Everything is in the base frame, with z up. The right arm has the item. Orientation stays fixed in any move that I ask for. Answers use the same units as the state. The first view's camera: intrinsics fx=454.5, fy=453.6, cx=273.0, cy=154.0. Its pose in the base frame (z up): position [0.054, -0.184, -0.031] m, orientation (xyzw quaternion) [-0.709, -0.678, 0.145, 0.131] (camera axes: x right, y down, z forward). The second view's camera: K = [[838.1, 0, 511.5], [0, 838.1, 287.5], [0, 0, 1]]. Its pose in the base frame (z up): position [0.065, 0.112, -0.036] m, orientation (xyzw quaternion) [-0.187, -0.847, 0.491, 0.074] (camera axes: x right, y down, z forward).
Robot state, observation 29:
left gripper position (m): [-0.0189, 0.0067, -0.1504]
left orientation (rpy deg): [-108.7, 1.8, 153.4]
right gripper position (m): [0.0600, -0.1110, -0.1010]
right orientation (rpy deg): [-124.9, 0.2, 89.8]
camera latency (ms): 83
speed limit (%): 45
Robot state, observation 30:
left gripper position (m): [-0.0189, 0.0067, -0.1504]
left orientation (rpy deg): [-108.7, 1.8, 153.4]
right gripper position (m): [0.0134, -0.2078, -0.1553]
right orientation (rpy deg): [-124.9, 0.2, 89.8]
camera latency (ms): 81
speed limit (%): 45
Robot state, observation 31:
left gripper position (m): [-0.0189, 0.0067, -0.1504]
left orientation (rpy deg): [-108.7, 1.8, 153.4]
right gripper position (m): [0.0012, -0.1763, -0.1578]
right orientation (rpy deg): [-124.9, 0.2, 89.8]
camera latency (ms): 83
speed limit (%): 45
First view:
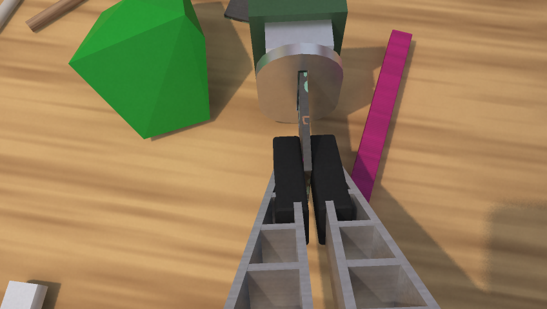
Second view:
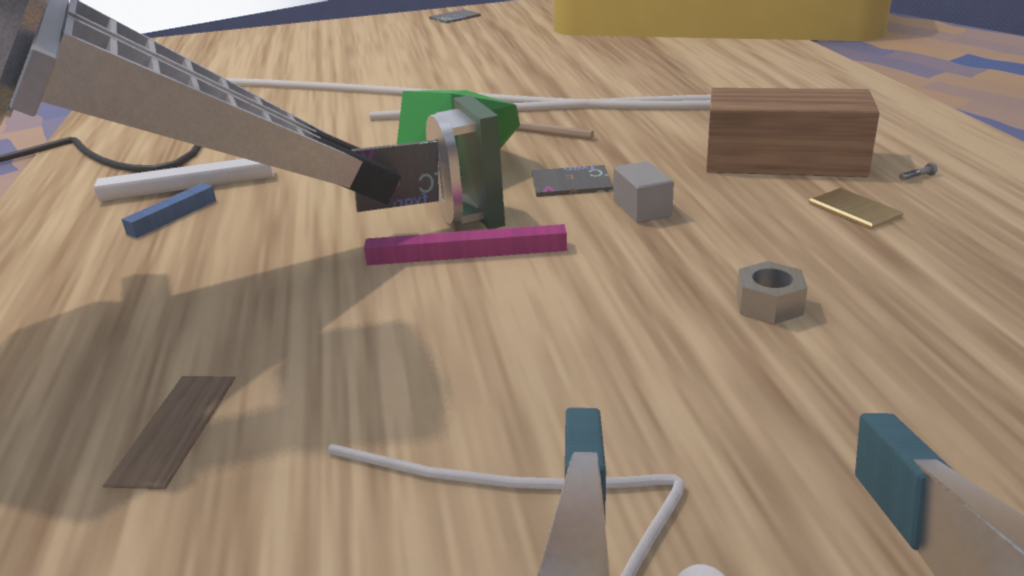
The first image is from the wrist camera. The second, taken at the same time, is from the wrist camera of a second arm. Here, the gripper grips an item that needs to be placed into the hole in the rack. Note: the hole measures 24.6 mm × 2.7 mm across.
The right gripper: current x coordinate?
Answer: 0.0012
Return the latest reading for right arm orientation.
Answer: [-124.9, 0.2, 89.8]
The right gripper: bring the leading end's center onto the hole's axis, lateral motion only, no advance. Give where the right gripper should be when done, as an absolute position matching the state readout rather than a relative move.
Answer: [0.0012, -0.1763, -0.1578]
